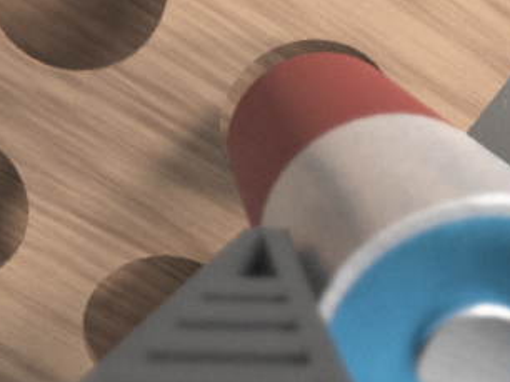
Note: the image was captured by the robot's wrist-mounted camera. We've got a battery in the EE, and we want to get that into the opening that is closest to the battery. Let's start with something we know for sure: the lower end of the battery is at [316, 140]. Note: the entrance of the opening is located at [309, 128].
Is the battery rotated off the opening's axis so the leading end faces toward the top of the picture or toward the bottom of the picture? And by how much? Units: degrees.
2.3° up

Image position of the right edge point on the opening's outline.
[398, 128]

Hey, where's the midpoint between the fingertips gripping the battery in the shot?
[427, 285]

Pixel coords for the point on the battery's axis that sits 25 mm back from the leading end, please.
[358, 197]

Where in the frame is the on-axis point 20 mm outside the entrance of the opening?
[334, 162]

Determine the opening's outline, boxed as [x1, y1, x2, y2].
[219, 39, 398, 210]

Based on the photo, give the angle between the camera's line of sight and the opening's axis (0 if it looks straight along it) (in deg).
20.6

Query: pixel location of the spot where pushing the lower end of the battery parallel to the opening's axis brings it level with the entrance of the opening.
[308, 128]

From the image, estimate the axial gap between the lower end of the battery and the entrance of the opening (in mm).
7.2

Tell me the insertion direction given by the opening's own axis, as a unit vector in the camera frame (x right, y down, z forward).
[0.00, -0.27, 0.96]

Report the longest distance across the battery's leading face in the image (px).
183

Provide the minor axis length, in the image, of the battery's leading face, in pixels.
164

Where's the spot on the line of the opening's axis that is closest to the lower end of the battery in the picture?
[317, 139]

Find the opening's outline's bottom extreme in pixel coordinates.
[303, 210]

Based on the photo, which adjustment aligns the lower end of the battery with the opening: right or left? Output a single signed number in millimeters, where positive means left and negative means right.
-0.2

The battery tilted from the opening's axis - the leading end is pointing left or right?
Left

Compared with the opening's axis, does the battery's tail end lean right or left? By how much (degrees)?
1.9° right

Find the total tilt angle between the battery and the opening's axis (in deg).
2.9
